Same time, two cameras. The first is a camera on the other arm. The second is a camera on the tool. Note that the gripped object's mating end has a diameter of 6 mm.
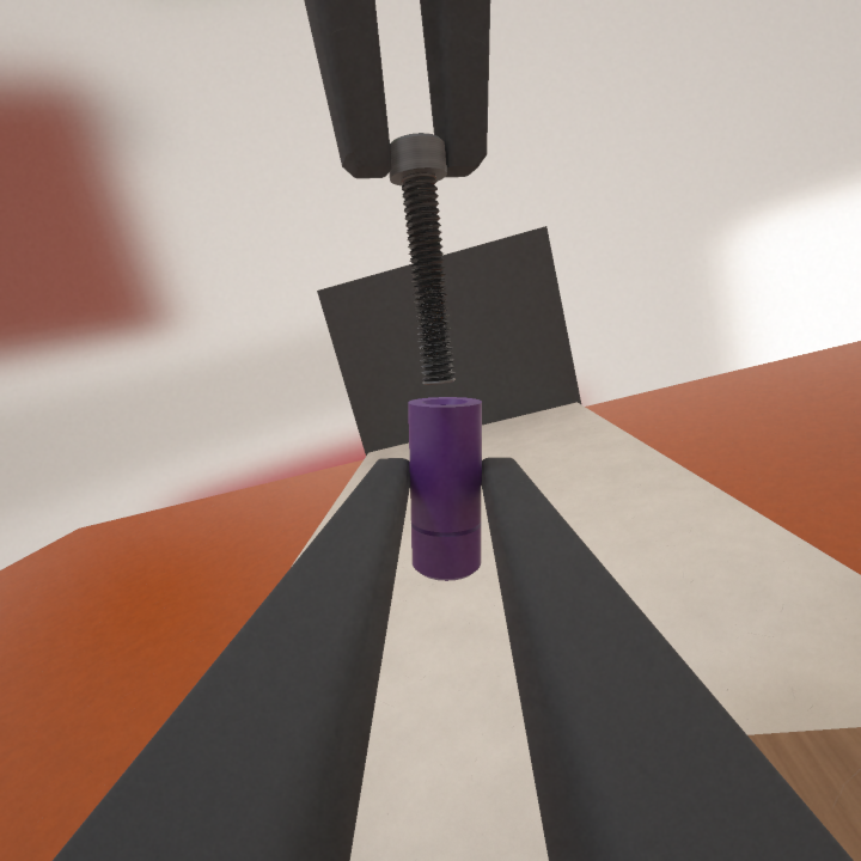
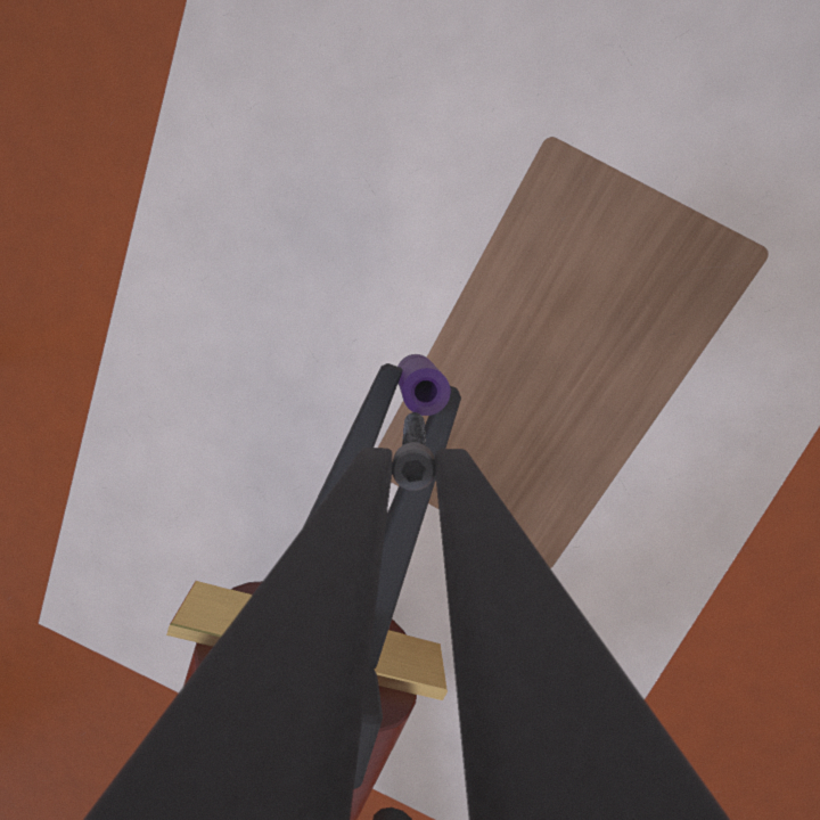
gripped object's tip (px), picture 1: (439, 382)
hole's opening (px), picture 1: (445, 401)
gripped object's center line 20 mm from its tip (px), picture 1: (427, 264)
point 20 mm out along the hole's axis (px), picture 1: (444, 296)
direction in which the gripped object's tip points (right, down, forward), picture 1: [0.10, 0.97, 0.22]
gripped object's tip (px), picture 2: (414, 421)
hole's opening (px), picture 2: (426, 392)
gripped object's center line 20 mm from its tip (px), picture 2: (414, 443)
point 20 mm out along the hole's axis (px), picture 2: (435, 408)
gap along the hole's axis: 4.6 mm
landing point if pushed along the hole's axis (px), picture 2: (412, 417)
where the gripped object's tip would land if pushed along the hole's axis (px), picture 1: (439, 408)
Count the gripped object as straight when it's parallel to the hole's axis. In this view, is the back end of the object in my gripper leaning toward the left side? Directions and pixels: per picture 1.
Yes
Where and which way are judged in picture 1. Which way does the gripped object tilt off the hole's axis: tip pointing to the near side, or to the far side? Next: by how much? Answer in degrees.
far side, 2°
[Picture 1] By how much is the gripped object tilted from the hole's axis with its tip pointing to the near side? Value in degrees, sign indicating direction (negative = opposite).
-2
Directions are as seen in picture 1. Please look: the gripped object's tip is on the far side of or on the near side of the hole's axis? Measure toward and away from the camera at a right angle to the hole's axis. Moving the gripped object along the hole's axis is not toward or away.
near side
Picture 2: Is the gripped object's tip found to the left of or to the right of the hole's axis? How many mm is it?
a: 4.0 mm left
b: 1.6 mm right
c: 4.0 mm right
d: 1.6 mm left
a
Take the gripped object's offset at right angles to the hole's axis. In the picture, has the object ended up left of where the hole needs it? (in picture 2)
Yes
